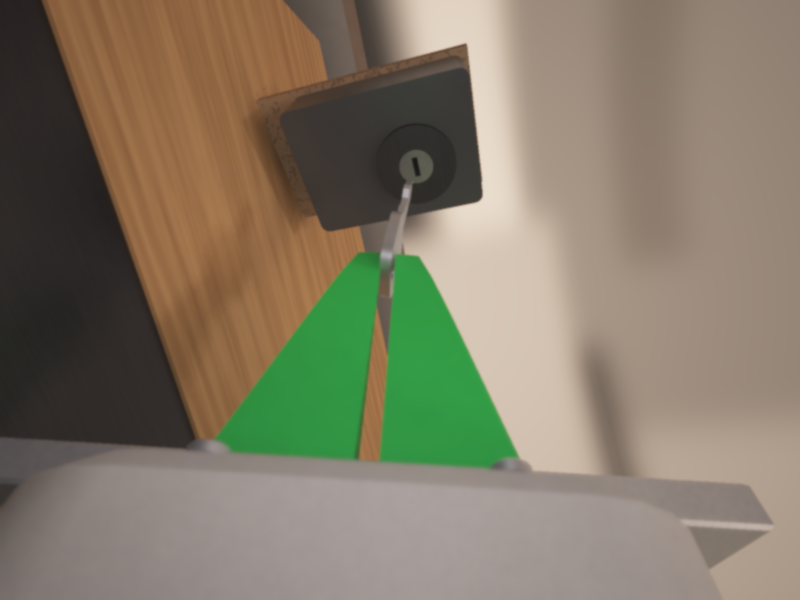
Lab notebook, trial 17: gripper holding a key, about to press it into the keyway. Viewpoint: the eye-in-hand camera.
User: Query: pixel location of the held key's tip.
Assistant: (409, 183)
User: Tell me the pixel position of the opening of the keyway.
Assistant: (416, 166)
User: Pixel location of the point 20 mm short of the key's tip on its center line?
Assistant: (398, 227)
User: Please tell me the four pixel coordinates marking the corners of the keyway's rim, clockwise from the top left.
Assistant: (411, 158), (417, 156), (421, 175), (415, 176)
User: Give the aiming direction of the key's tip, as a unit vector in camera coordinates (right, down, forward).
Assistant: [0.17, -0.81, 0.56]
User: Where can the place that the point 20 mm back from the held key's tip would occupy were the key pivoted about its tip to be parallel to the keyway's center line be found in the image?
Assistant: (408, 212)
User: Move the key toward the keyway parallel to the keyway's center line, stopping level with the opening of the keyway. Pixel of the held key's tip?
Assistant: (410, 148)
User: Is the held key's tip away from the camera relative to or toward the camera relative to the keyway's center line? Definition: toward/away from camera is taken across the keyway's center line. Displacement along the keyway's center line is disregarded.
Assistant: toward
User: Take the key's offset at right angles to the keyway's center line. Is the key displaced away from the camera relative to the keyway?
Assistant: No
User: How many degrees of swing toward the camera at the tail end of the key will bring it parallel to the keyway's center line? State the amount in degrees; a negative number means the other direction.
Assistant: 16
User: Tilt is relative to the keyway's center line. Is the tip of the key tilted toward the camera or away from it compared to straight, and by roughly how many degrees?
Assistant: Toward the camera, 16°
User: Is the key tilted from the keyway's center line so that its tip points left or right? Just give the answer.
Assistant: right
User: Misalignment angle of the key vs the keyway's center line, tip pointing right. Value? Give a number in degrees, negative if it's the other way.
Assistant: 8
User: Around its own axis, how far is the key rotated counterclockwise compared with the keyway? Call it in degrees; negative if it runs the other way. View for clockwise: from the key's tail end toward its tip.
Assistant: -17
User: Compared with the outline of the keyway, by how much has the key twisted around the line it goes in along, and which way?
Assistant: Clockwise, 17°.
